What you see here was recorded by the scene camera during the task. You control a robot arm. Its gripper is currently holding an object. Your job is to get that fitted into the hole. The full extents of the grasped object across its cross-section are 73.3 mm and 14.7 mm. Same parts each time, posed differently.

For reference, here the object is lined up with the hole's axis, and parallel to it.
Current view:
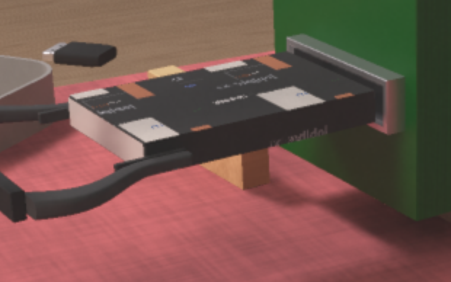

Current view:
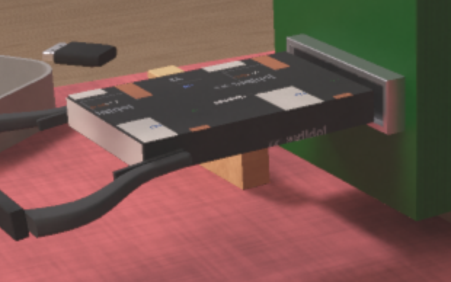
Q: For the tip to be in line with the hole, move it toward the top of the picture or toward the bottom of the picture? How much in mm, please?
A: down, 0.2 mm

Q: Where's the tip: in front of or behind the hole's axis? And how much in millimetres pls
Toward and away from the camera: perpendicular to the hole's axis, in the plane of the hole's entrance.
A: in front, 0.4 mm

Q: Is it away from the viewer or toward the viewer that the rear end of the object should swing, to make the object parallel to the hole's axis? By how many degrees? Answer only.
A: away, 0.2°

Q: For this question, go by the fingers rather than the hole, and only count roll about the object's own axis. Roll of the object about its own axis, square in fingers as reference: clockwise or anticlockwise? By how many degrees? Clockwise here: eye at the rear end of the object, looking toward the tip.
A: 0.0°

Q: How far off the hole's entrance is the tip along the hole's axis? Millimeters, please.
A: 3.0 mm

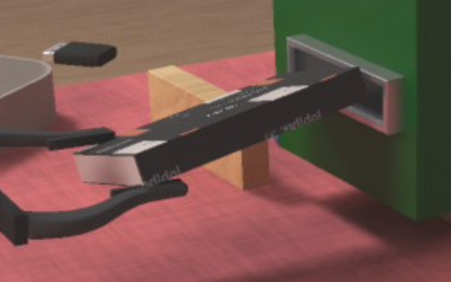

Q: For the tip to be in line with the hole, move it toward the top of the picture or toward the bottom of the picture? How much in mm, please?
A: down, 0.7 mm

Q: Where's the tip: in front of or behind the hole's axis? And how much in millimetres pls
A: behind, 5.0 mm

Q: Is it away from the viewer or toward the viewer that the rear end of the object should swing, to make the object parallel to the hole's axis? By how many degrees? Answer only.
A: toward, 2.4°

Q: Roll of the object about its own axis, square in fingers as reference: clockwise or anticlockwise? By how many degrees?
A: anticlockwise, 18.8°

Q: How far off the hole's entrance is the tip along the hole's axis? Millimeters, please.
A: 2.2 mm

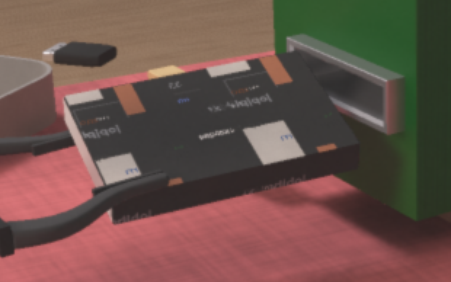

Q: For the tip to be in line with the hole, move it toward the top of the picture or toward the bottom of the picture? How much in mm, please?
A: up, 9.7 mm

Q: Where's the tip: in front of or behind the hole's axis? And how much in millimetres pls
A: in front, 0.3 mm

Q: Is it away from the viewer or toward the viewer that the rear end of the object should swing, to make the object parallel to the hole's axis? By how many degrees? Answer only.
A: toward, 10.8°

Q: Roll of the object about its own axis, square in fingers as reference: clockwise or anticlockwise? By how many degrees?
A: clockwise, 18.0°

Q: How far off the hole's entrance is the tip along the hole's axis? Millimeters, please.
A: 6.4 mm
